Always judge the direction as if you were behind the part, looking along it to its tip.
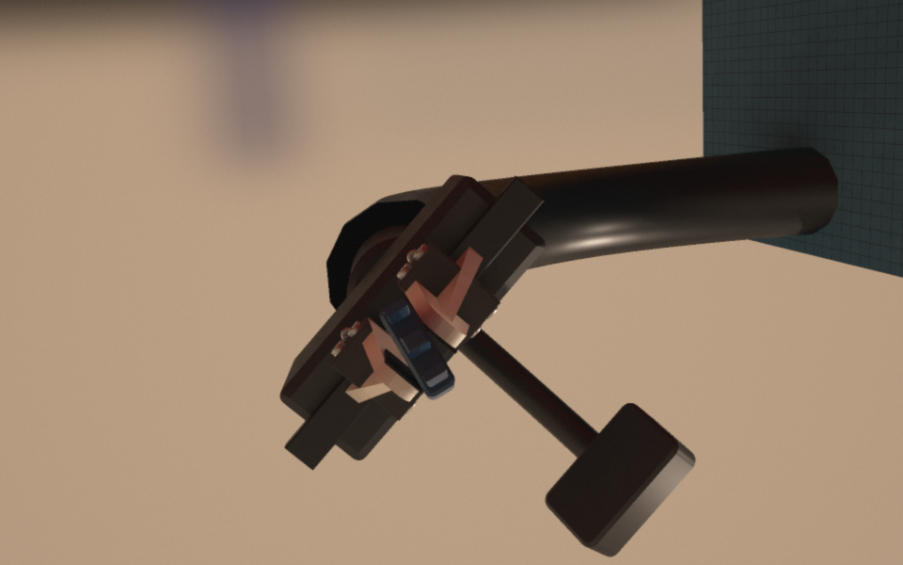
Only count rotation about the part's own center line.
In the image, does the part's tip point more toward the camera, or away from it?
toward
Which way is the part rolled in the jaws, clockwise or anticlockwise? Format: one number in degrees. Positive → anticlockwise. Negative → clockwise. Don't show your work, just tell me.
17
